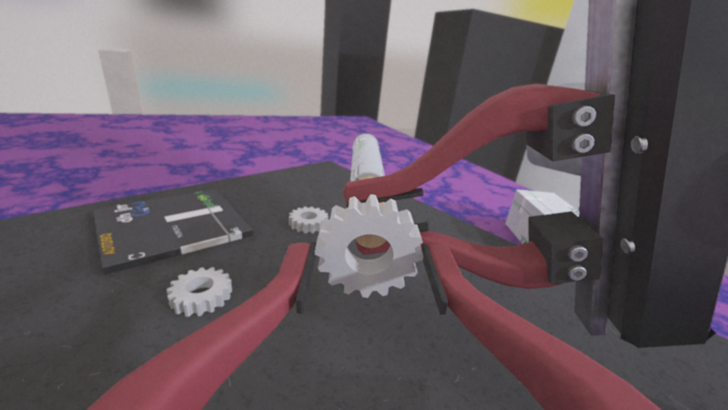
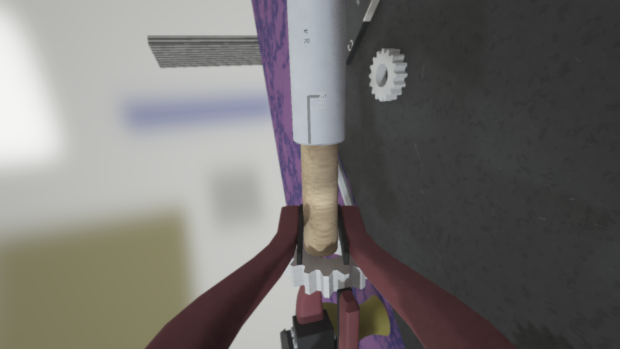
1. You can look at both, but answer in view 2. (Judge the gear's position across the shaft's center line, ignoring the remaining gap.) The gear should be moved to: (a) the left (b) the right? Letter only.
a
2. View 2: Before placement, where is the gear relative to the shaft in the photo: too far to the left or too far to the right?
It's too far to the right.
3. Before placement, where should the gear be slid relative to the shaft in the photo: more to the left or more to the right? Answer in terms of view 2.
It should be slid more to the left.
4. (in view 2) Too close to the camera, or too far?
Too far.
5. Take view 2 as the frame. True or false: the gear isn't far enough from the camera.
False
